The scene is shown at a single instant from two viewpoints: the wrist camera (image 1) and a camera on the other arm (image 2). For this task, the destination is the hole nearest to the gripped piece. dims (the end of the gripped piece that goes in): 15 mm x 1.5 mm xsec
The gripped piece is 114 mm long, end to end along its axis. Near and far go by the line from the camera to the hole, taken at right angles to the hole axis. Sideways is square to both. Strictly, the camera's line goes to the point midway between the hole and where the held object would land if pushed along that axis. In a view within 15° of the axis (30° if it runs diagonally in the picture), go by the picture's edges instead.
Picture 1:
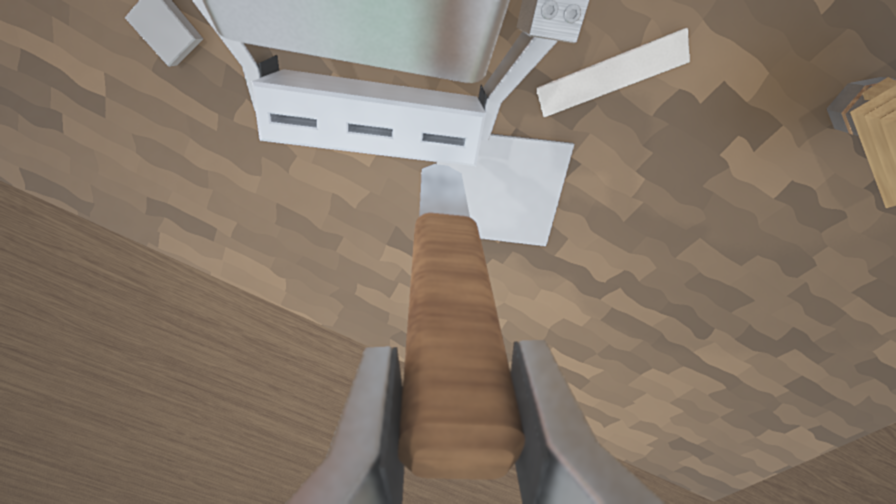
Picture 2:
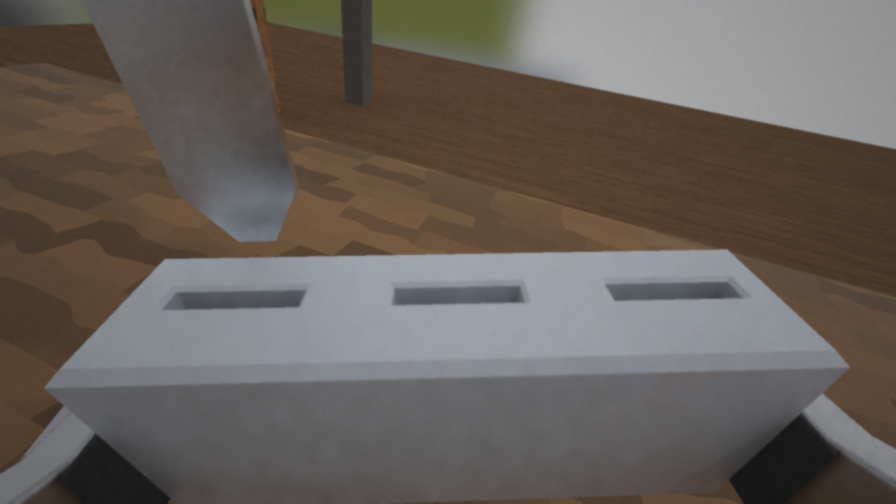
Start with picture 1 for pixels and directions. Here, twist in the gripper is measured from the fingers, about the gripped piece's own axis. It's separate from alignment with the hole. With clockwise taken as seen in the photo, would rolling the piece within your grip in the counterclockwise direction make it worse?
No
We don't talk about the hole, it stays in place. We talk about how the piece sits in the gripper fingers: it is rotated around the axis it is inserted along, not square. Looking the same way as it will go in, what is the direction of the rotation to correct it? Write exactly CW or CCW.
CCW
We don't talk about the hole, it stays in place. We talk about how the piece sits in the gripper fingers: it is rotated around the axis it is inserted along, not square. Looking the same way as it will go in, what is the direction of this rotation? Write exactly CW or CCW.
CW
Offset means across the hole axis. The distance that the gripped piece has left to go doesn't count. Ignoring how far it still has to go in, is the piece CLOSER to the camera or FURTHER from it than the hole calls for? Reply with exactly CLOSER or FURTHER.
FURTHER
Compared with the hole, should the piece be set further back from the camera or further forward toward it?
Further forward
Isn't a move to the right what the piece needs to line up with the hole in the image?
Yes
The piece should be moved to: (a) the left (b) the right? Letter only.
b
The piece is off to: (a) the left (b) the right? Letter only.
a
